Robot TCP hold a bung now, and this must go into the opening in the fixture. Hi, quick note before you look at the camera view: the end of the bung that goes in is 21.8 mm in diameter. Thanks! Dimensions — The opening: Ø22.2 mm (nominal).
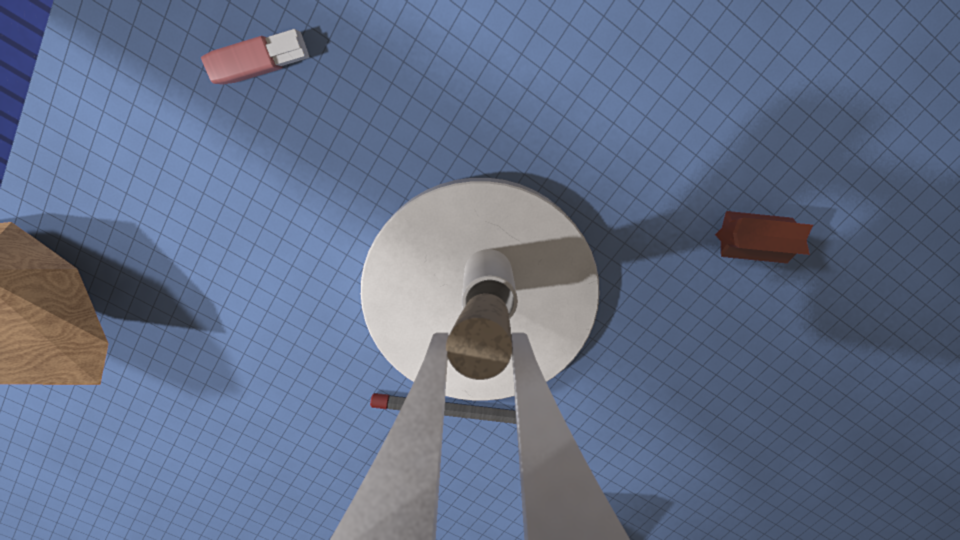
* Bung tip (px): (486, 315)
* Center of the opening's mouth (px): (489, 302)
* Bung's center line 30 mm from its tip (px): (480, 341)
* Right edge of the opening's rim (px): (514, 301)
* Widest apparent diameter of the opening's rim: 49 px
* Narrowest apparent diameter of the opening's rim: 44 px
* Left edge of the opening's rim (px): (465, 303)
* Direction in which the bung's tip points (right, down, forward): [0.08, -0.22, 0.97]
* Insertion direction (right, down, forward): [0.00, -0.34, 0.94]
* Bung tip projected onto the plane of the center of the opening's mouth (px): (485, 303)
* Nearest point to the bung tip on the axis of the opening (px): (490, 313)
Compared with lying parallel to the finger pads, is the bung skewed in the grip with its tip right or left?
Right
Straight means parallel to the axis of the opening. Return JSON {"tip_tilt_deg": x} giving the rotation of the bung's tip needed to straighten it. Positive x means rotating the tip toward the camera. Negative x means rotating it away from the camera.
{"tip_tilt_deg": 8}
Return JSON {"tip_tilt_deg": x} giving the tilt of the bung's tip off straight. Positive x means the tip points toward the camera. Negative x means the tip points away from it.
{"tip_tilt_deg": -8}
